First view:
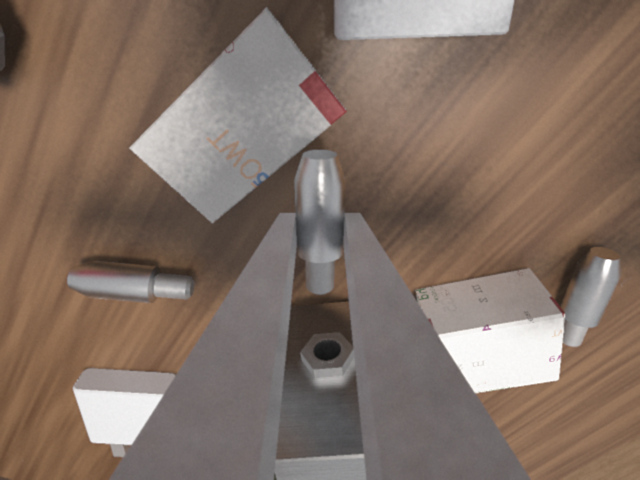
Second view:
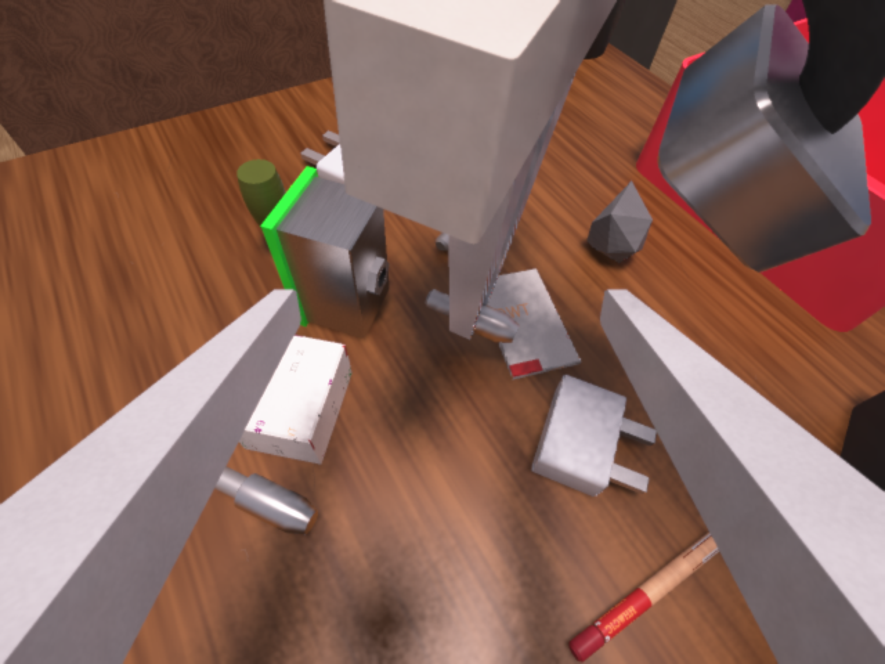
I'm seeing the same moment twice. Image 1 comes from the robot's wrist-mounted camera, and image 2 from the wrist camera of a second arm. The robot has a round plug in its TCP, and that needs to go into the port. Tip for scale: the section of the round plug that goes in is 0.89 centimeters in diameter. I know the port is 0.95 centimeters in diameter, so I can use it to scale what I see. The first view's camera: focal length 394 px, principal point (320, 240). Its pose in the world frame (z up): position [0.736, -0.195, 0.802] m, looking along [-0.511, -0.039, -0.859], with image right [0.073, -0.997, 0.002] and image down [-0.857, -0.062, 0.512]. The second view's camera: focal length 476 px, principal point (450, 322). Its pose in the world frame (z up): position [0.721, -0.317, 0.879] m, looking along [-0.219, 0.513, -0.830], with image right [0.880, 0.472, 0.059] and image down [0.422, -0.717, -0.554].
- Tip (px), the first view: (320, 288)
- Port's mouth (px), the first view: (327, 350)
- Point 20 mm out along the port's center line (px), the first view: (320, 304)
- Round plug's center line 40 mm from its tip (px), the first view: (320, 167)
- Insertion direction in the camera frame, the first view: [0.11, 0.85, 0.51]
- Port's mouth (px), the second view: (382, 277)
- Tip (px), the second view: (428, 297)
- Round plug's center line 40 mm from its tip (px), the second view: (508, 331)
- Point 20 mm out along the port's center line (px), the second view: (423, 289)
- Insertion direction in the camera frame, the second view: [-0.95, -0.28, 0.12]
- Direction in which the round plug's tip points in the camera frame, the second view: [-0.91, -0.39, 0.15]
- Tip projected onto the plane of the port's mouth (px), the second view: (382, 283)
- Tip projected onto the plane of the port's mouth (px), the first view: (327, 340)
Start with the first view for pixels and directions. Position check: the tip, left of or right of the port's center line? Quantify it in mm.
Right, 0.5 mm
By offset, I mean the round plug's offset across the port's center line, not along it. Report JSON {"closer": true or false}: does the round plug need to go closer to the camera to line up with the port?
{"closer": true}
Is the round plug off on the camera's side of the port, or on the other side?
the other side
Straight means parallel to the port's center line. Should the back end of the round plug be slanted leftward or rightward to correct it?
It should be slanted leftward.
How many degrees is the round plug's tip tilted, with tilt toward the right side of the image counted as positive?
-6.5°
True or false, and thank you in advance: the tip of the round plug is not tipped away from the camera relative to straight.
True
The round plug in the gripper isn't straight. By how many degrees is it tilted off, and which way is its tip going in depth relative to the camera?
1.7°, tip toward the camera
